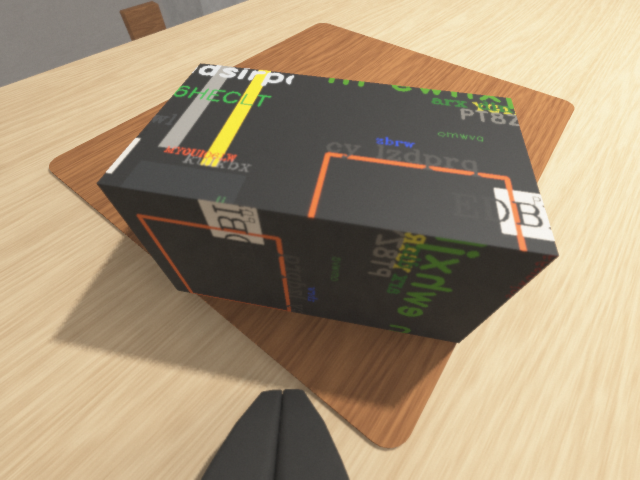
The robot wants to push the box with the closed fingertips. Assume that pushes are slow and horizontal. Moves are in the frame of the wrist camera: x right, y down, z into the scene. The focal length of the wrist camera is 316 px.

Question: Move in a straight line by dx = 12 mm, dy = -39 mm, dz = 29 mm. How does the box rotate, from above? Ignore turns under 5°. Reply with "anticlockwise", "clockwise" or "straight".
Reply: straight
